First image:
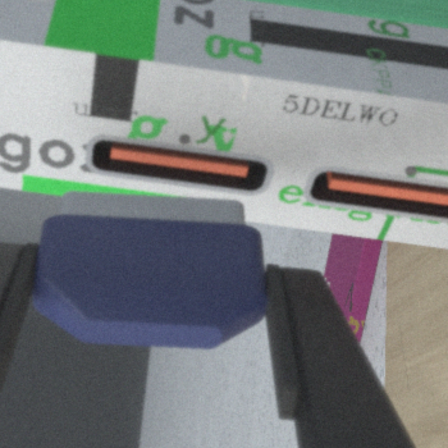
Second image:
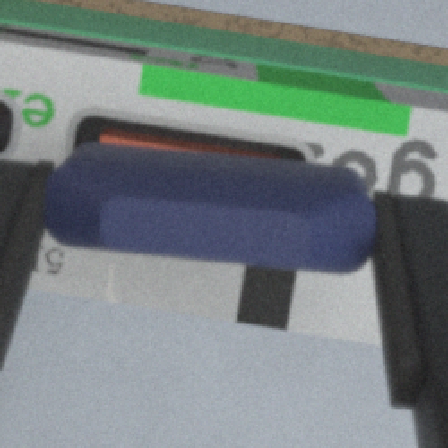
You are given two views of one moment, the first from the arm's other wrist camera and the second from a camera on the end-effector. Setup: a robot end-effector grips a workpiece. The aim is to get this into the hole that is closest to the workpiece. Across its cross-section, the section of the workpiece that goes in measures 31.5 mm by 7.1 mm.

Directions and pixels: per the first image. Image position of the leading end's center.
(152, 208)
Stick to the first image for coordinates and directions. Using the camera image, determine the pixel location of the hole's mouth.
(179, 165)
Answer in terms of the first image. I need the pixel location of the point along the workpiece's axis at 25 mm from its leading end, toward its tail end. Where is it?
(148, 325)
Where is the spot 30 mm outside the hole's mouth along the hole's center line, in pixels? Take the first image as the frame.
(171, 293)
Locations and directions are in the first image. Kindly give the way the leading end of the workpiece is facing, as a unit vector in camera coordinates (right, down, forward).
[0.04, -0.71, 0.70]
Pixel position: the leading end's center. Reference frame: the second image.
(218, 180)
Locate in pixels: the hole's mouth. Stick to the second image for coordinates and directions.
(189, 158)
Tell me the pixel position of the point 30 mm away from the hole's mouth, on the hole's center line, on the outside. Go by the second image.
(179, 209)
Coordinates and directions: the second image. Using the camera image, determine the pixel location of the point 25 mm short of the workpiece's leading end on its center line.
(205, 227)
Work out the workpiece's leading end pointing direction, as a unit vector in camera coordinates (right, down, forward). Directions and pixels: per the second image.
[0.08, -0.14, 0.99]
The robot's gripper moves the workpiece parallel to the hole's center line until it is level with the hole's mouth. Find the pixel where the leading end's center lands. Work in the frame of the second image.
(219, 162)
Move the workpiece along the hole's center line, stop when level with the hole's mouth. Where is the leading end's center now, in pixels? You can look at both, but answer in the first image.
(156, 163)
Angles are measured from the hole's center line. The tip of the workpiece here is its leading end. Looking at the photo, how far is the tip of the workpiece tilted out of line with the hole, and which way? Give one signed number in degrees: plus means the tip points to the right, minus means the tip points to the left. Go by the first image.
-2°
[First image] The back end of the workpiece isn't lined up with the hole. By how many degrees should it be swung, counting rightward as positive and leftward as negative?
-2°
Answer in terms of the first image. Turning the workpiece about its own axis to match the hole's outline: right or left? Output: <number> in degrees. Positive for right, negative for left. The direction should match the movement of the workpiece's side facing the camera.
4
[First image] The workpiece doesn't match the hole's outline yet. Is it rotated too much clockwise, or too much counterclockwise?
It's rotated too much counterclockwise.
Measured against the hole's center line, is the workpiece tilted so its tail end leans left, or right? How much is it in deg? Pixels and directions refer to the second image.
left, 2°
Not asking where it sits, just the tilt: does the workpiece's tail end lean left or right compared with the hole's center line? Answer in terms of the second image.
left
